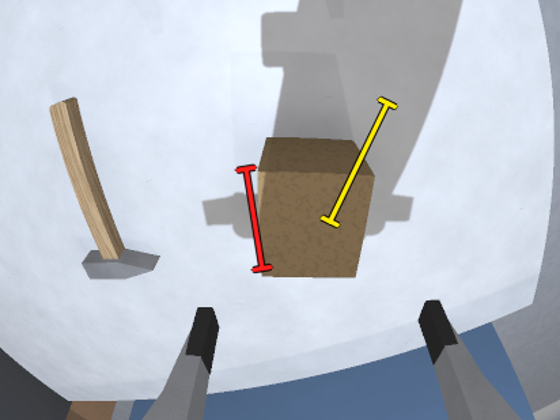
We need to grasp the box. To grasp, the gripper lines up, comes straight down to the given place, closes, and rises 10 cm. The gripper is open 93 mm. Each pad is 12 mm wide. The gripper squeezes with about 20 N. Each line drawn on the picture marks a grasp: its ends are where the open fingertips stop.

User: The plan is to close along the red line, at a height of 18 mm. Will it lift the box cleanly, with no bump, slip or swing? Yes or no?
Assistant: No
